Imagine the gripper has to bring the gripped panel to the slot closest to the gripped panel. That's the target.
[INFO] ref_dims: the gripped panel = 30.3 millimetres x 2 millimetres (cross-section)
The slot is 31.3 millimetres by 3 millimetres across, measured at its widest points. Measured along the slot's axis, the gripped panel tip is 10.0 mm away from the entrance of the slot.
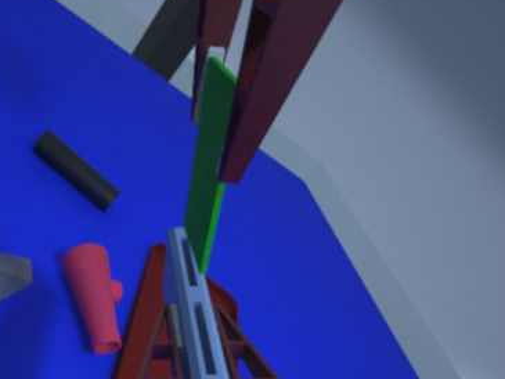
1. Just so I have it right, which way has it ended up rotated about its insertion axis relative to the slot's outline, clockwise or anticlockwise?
Anticlockwise
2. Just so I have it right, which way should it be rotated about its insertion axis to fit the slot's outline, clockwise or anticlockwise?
Clockwise
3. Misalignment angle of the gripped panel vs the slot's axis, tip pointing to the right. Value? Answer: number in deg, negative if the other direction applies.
-1
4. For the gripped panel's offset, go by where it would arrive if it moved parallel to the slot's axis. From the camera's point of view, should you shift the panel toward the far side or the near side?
The far side
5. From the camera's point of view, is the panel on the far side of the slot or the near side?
The near side
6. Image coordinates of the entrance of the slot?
(188, 259)
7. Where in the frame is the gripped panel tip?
(193, 248)
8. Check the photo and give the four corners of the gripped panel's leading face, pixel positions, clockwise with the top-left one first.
(183, 225), (188, 225), (205, 274), (199, 275)
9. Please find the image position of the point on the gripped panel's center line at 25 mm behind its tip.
(205, 184)
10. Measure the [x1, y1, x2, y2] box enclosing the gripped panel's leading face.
[183, 225, 205, 275]
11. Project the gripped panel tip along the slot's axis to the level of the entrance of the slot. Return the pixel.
(190, 270)
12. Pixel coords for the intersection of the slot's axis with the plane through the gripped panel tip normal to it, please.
(191, 238)
